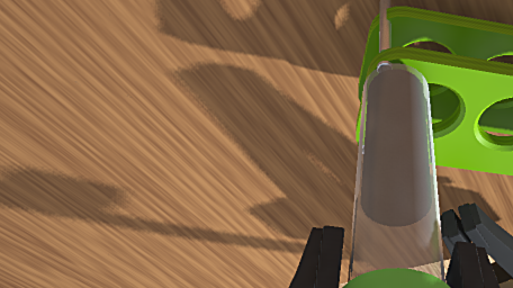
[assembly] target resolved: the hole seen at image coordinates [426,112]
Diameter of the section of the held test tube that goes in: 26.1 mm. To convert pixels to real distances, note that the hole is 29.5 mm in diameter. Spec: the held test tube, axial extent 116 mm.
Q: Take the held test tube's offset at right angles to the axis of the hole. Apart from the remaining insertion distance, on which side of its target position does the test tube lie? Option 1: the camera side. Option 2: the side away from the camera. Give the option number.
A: 1
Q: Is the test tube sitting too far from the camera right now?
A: No
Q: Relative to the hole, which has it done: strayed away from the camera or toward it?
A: toward
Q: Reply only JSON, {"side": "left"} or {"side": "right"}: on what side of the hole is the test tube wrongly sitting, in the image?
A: {"side": "left"}
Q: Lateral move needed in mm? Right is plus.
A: 12.2 mm
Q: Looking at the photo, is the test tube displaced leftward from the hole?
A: Yes
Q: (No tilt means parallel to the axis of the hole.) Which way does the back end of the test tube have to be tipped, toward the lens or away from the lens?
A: Away from the lens
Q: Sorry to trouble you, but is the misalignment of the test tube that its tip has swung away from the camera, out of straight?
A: Yes
